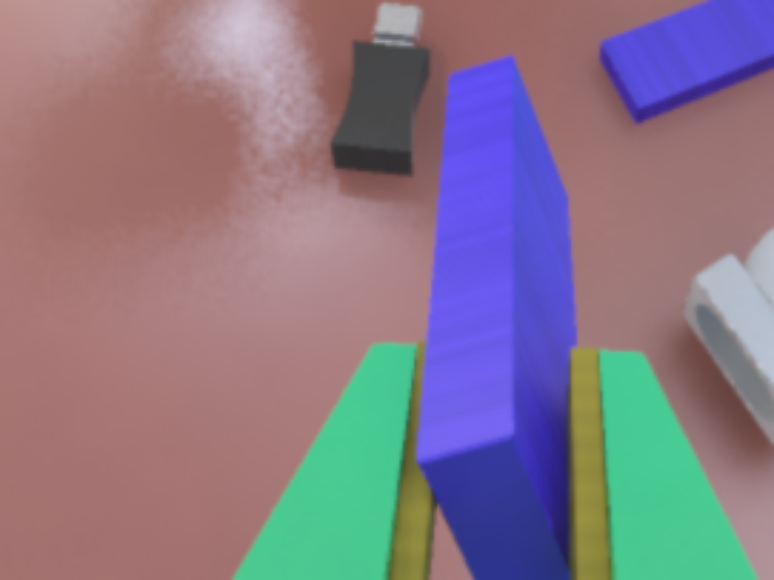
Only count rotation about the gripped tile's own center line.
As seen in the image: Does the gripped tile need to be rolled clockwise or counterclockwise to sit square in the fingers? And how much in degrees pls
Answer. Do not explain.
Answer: 21° clockwise
